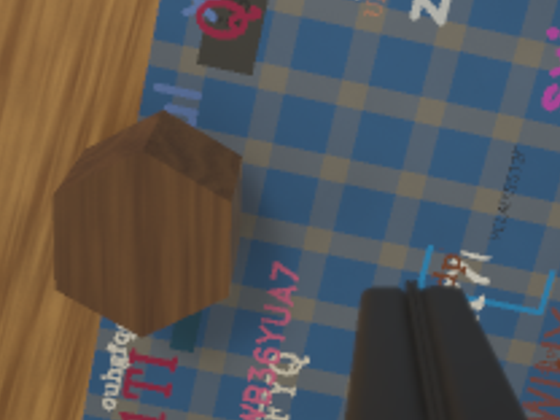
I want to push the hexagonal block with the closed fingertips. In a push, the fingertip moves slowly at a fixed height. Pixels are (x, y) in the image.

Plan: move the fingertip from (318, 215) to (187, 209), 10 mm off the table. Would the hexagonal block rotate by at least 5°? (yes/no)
no
